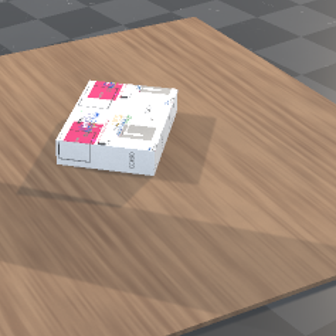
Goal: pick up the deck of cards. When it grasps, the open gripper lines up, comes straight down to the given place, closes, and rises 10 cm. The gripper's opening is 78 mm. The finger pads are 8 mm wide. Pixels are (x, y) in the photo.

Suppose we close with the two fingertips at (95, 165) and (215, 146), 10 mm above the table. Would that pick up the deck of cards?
No
